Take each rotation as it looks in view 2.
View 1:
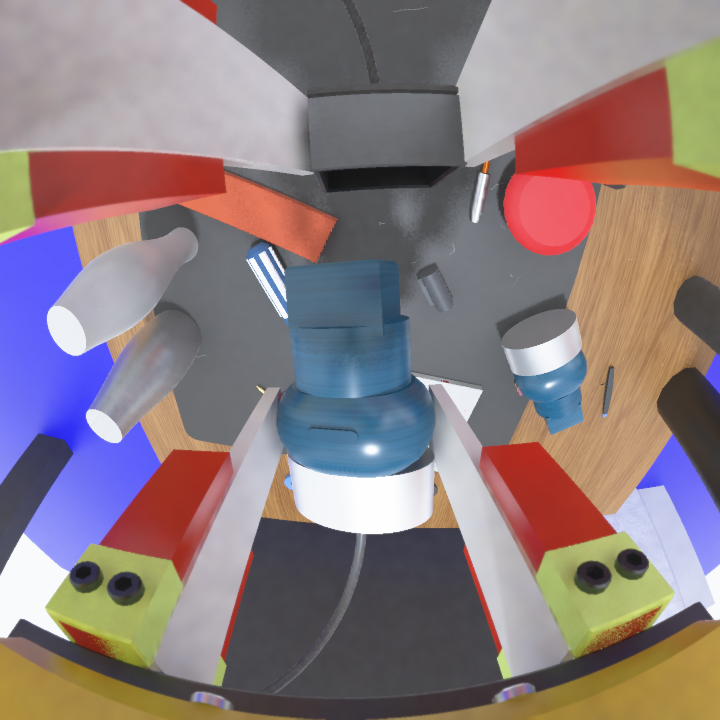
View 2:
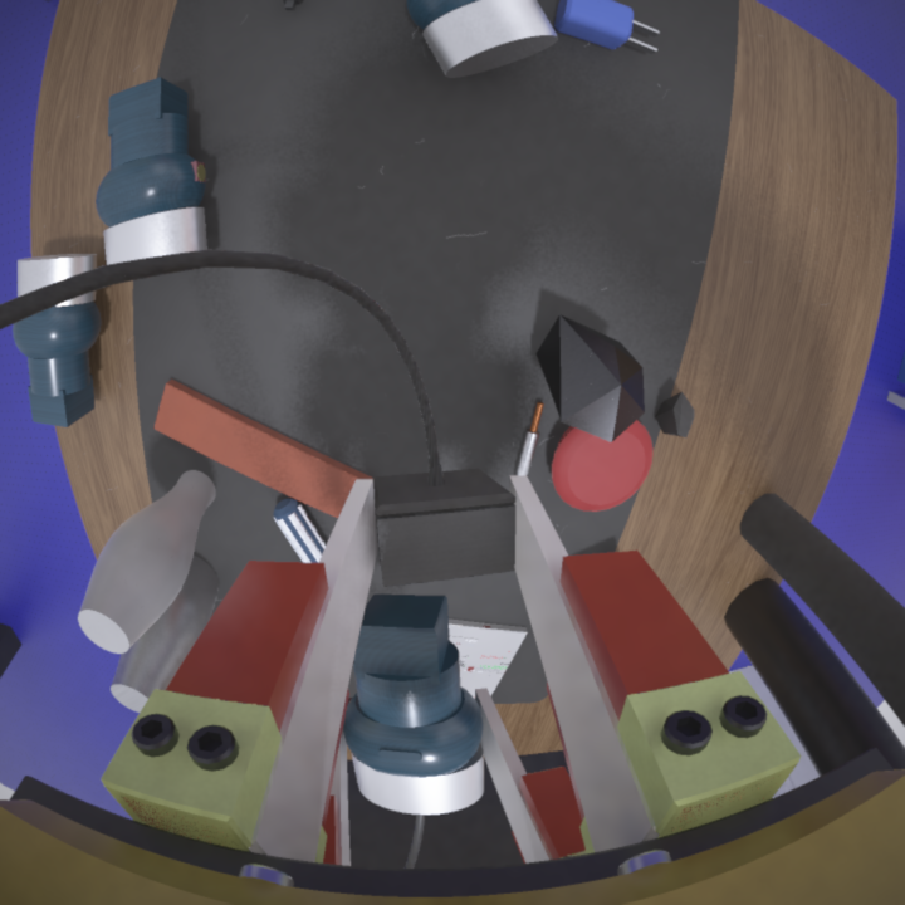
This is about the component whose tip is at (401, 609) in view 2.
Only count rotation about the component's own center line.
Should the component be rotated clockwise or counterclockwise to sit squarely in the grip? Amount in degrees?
counterclockwise, 17°
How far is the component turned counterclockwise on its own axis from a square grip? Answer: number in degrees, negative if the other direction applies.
-17
